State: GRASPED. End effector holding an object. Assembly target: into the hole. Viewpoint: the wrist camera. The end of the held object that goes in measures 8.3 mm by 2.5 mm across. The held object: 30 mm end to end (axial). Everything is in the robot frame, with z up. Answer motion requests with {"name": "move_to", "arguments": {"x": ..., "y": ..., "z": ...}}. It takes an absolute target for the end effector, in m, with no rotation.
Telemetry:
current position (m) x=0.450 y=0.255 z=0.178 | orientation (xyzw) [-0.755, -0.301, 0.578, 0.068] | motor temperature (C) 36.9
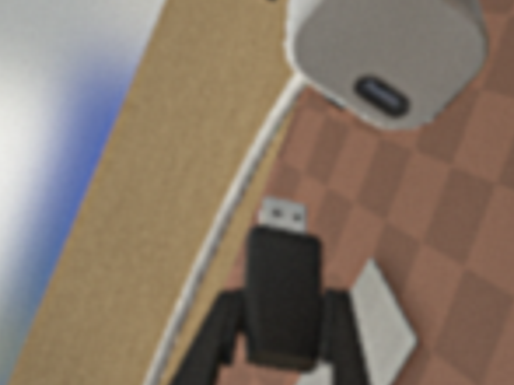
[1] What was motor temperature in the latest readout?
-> 36.9 C
